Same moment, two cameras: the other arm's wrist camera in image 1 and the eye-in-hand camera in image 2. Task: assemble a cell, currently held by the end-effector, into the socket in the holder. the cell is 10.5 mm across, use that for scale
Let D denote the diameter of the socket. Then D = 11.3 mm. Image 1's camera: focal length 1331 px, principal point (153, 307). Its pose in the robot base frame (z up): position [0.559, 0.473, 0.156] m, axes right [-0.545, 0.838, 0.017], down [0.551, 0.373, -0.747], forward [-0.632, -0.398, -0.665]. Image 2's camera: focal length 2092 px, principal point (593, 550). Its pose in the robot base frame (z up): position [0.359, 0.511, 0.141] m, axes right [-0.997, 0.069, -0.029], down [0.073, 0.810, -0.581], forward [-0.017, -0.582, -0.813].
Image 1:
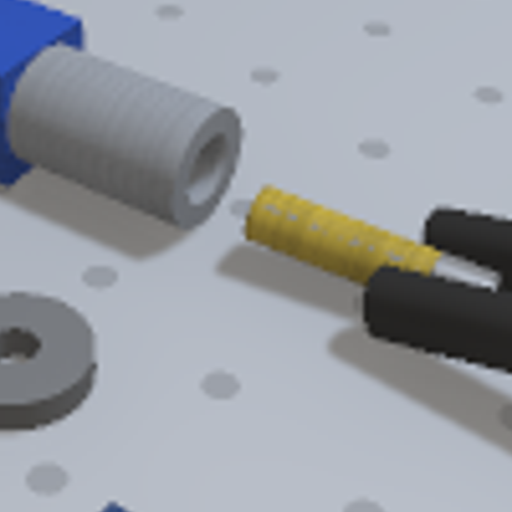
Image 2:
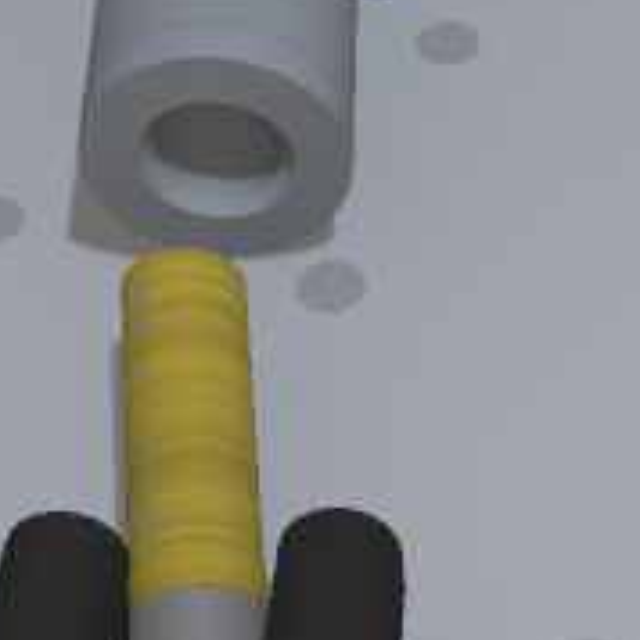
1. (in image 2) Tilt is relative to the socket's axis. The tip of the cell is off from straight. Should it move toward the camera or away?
away

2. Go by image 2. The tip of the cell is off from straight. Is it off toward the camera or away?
toward

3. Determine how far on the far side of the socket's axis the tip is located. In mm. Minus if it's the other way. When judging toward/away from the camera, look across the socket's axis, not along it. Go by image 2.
3.3

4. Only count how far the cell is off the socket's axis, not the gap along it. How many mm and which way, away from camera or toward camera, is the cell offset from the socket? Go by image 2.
3.3 mm away from the camera.
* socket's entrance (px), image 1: (208, 169)
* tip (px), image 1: (255, 211)
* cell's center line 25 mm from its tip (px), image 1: (384, 262)
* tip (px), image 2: (183, 285)
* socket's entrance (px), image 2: (216, 161)
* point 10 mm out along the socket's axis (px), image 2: (209, 244)
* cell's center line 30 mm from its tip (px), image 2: (197, 580)
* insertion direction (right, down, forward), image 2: [-0.05, -0.81, 0.58]
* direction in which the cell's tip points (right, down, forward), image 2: [-0.14, -0.83, 0.53]
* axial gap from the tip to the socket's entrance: 12.0 mm
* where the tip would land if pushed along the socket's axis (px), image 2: (192, 186)
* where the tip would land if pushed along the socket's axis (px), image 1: (199, 188)

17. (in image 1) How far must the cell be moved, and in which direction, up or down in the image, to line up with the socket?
3.8 mm up

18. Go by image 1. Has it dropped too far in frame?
Yes
